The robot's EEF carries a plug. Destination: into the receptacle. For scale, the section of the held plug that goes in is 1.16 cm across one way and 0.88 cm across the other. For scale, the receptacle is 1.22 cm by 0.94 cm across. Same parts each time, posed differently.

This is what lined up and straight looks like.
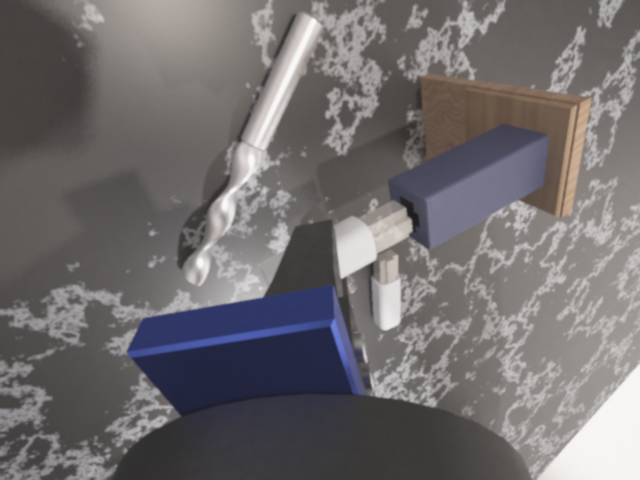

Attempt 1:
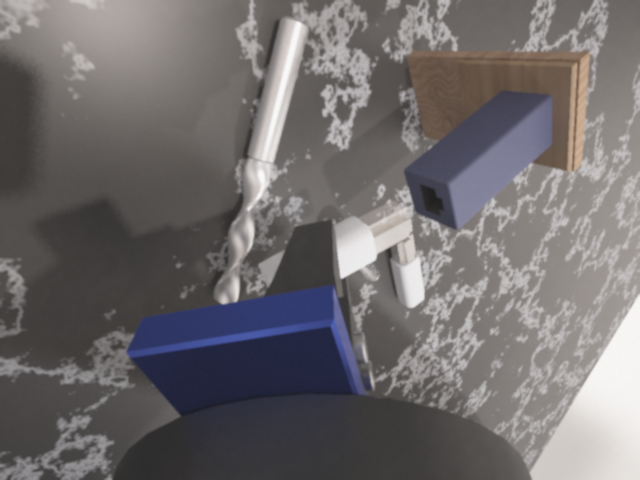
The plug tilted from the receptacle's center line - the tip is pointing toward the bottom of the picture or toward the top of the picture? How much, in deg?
11.6° down
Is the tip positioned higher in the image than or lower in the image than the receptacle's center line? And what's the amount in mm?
2 mm higher
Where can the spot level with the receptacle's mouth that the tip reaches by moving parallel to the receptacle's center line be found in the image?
[426, 197]
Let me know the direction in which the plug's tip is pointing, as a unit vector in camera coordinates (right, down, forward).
[0.86, -0.44, 0.25]

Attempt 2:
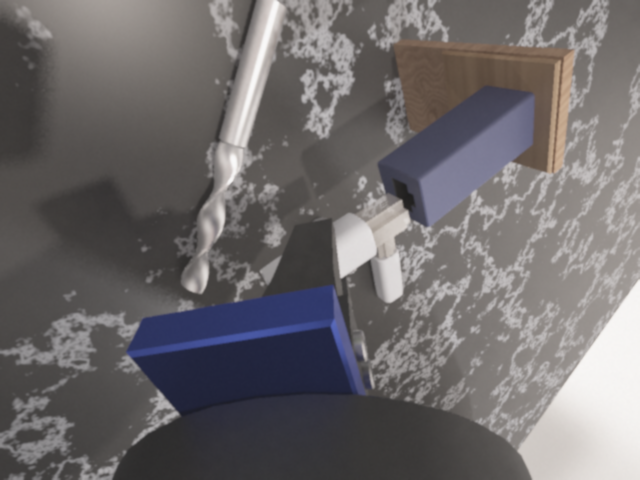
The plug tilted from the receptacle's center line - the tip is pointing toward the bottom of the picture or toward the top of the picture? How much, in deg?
3.8° down
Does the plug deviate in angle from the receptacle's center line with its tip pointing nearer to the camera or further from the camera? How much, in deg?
0.9° further
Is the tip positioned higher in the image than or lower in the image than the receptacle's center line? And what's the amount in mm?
3 mm lower
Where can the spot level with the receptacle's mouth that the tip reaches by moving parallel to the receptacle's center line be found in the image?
[405, 204]
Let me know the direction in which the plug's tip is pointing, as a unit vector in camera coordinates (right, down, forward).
[0.82, -0.52, 0.25]

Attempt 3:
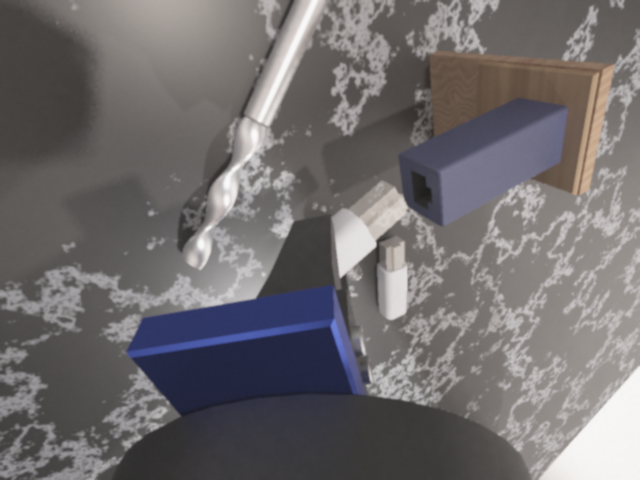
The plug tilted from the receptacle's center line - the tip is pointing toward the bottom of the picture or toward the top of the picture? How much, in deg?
13.8° up
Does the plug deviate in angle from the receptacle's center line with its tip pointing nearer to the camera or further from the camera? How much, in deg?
9.4° nearer
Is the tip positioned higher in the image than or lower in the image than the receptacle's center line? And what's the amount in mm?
2 mm higher
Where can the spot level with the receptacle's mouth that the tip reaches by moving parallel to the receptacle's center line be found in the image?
[413, 186]
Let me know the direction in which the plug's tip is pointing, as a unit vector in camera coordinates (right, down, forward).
[0.75, -0.65, 0.09]
